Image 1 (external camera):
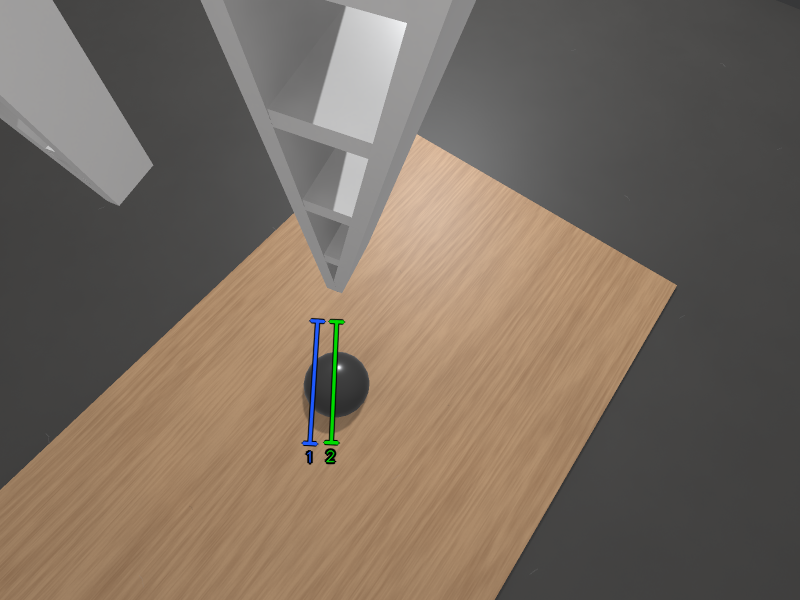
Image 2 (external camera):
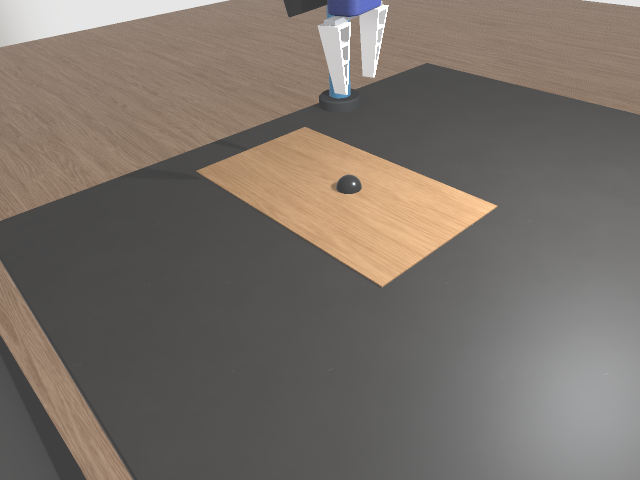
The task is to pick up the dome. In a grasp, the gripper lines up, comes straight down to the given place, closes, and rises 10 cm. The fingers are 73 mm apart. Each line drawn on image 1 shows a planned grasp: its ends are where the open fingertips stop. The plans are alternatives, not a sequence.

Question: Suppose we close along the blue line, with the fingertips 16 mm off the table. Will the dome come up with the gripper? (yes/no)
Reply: no

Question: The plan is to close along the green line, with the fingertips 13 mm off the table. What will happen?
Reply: It slips out of the fingers as they lift.
